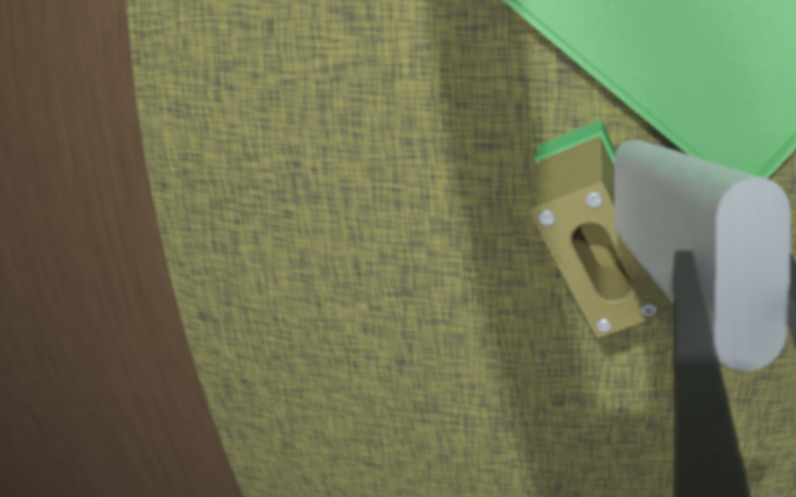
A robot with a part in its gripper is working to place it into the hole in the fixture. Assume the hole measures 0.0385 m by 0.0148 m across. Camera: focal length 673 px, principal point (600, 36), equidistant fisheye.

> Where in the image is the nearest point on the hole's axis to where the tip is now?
(602, 282)
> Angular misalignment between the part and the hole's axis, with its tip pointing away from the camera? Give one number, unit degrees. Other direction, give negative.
15
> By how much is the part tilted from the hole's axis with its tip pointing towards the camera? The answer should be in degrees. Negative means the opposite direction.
-15
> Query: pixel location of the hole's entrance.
(601, 264)
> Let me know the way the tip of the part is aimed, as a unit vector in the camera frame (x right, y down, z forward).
[-0.13, 0.09, 0.99]
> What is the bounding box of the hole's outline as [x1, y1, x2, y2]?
[571, 224, 631, 301]
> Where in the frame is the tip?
(634, 192)
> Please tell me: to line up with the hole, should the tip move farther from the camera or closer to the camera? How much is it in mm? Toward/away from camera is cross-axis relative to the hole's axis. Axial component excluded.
farther, 37.1 mm
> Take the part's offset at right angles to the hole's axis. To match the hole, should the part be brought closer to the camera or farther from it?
Farther
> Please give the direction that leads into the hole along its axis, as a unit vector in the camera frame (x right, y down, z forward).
[-0.01, -0.18, 0.98]
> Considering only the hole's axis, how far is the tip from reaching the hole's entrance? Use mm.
13.8 mm
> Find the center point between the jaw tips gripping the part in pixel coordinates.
(729, 256)
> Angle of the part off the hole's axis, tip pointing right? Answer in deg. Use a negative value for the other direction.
-8
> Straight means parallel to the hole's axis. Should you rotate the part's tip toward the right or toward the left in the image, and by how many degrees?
Toward the right, 8°
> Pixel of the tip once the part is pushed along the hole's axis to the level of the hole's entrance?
(632, 177)
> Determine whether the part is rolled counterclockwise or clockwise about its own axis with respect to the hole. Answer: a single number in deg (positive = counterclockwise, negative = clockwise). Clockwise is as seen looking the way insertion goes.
-24
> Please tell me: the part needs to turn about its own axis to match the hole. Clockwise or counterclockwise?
counterclockwise
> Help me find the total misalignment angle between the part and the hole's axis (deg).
17°
